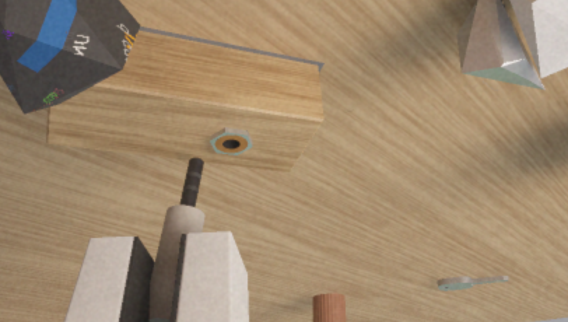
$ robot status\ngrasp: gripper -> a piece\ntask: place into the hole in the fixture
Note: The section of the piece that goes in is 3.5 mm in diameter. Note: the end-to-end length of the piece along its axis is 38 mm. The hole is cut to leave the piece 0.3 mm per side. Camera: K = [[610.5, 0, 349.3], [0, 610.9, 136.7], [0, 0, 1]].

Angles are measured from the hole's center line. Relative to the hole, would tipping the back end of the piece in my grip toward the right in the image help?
Yes

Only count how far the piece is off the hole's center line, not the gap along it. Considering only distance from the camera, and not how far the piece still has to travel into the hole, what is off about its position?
It is too far from the camera

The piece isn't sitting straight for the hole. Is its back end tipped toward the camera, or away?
Away

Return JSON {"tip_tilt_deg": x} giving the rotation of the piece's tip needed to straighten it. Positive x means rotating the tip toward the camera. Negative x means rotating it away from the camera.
{"tip_tilt_deg": -2}

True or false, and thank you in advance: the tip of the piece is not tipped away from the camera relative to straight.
True

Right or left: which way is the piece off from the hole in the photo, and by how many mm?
Left, 7.8 mm

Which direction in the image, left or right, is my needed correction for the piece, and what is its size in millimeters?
Right, 7.8 mm

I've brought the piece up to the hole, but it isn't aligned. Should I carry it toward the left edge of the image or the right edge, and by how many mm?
The right edge, 7.8 mm
